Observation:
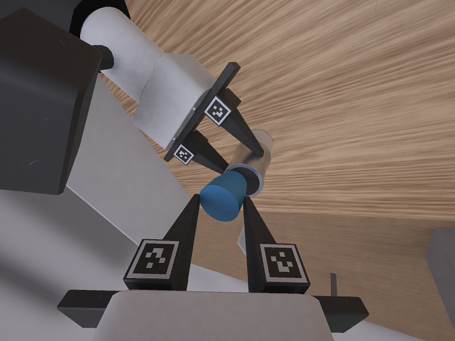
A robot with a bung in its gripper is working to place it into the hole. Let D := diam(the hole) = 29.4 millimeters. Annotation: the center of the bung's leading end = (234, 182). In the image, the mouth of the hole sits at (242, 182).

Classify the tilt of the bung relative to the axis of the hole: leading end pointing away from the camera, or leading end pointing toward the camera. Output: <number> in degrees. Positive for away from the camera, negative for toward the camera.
+1
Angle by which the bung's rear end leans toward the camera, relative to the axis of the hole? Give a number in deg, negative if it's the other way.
+1
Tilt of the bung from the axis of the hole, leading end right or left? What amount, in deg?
Right, 7°
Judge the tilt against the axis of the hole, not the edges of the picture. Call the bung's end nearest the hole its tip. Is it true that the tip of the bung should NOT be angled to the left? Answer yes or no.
no
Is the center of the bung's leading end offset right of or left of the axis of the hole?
Left
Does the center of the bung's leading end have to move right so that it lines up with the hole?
Yes
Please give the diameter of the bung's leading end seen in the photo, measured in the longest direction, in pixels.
26 px
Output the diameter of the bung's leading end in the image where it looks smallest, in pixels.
21 px
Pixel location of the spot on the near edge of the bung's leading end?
(238, 172)
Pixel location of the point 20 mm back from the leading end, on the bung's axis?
(224, 195)
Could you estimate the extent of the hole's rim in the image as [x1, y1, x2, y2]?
[226, 167, 259, 195]
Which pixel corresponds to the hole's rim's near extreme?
(248, 168)
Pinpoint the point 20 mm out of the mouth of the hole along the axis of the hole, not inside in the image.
(236, 196)
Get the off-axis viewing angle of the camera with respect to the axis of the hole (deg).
36°
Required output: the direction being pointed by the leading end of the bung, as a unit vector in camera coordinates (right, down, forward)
[0.40, -0.45, 0.80]
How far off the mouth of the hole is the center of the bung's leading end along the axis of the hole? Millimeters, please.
4.5 mm
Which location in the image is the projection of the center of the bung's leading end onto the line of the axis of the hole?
(241, 185)
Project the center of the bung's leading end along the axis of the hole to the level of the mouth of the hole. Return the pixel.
(235, 179)
